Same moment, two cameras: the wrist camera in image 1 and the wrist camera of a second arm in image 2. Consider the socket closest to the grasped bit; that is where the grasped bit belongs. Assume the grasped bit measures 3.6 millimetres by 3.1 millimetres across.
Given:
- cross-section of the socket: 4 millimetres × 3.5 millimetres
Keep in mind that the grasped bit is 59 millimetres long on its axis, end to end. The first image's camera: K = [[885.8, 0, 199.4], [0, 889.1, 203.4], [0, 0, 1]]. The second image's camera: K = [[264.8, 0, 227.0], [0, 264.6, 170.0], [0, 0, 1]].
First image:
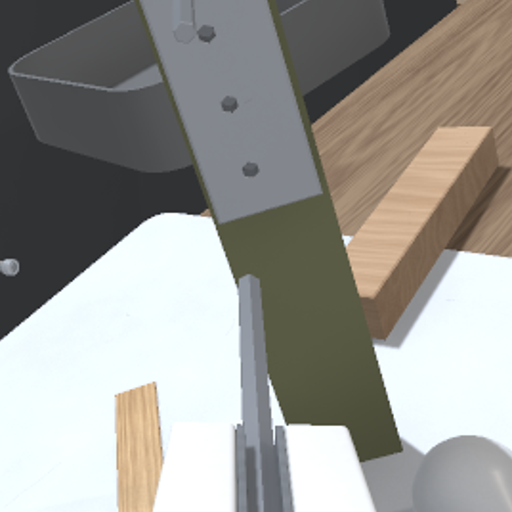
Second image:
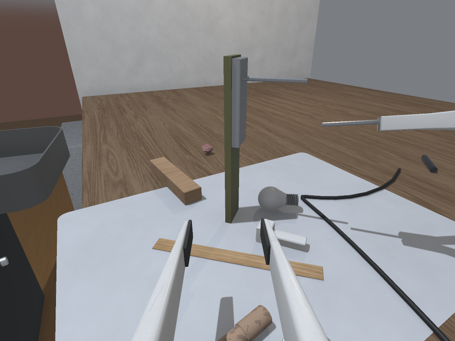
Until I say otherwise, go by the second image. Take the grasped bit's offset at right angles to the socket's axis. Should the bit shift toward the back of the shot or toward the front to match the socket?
Toward the back

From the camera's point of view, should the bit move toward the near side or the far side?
Toward the far side.

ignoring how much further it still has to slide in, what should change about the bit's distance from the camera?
make it farther

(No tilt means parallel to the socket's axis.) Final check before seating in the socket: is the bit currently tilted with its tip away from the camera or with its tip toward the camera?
It is tilted with its tip 3° away from the camera.

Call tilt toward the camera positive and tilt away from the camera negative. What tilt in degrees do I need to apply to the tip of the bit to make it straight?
+3°

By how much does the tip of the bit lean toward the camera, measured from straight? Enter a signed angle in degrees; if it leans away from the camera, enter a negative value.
-3°

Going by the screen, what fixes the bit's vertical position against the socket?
Bring it higher

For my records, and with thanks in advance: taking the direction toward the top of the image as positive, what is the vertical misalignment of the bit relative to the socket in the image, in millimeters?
-1.9 mm

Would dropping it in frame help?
No

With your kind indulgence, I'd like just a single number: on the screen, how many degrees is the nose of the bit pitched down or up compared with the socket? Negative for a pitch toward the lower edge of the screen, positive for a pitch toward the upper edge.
-8°

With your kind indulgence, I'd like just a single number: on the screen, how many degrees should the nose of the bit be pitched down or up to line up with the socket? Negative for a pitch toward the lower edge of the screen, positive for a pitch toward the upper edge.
+8°

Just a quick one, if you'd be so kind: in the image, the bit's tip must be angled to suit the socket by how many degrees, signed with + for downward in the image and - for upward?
-8°
